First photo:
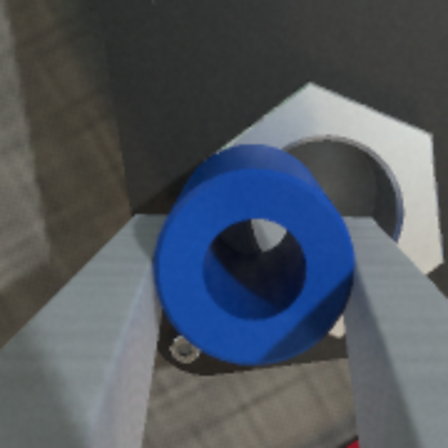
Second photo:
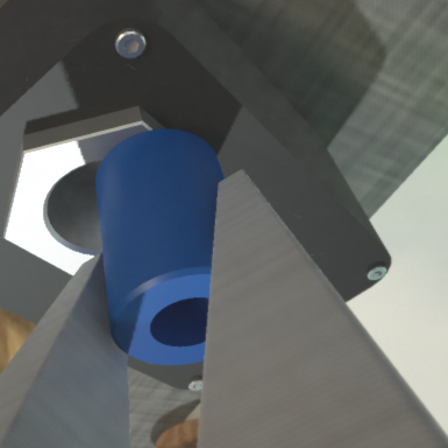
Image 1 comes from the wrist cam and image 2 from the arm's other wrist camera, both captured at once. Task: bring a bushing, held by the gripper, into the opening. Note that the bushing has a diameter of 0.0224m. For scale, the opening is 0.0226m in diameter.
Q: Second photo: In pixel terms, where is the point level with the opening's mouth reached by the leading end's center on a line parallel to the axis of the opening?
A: (158, 178)

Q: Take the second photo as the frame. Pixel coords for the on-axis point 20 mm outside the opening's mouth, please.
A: (121, 296)

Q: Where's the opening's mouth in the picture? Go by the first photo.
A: (325, 214)

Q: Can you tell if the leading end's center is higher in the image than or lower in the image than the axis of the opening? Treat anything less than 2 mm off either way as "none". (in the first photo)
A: none

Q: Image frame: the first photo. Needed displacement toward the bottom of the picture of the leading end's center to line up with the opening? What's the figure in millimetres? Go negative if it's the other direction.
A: -0.4

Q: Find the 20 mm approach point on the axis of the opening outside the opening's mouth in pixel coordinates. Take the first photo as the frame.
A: (340, 244)

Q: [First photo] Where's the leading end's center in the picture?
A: (252, 217)

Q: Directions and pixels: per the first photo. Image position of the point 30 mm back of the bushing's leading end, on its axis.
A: (254, 268)

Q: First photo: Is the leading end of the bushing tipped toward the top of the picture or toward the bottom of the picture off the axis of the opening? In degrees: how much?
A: 0°

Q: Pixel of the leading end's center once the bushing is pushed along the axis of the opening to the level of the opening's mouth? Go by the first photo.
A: (252, 216)

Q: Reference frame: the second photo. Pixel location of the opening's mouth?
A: (110, 210)

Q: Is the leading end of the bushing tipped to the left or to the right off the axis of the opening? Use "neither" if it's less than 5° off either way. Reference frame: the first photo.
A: neither

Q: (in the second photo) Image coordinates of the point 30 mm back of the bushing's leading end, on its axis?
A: (189, 318)

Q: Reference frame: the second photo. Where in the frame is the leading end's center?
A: (158, 179)

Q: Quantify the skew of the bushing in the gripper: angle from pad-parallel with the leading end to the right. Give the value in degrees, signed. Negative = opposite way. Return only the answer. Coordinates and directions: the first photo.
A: -1
